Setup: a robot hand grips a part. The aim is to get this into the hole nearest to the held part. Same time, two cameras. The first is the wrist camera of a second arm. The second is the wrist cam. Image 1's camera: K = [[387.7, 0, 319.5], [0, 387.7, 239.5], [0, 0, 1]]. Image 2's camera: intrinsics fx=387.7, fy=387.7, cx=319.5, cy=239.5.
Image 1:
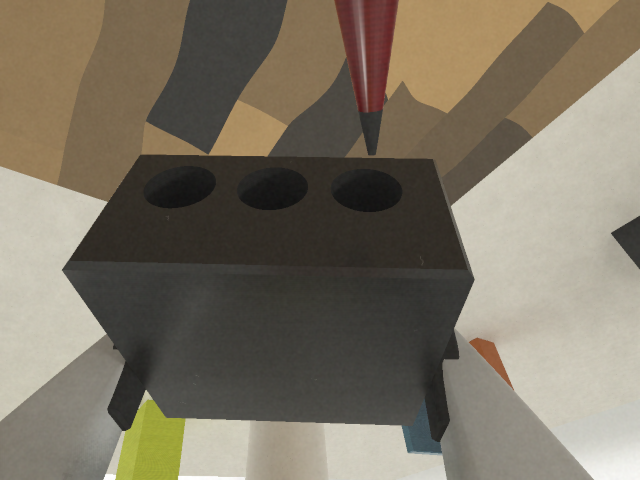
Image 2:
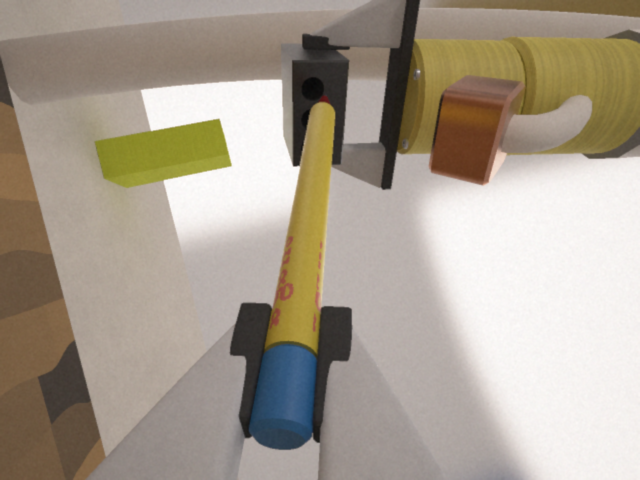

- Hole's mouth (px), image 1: (366, 189)
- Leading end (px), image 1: (372, 154)
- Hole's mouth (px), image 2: (312, 89)
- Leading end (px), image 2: (325, 94)
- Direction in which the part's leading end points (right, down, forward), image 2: [0.06, -0.65, 0.76]
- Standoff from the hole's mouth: 8.2 mm
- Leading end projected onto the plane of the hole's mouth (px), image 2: (321, 89)
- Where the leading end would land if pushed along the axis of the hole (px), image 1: (366, 206)
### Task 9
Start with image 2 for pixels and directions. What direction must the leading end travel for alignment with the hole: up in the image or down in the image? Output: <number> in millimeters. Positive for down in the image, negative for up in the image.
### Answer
-0.3
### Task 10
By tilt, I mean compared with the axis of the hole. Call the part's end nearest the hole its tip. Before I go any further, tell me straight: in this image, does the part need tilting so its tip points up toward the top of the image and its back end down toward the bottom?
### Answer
No
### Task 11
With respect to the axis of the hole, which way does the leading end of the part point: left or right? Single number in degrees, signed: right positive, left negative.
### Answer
+14
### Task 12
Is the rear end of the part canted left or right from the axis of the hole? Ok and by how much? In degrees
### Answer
Left, 14 deg
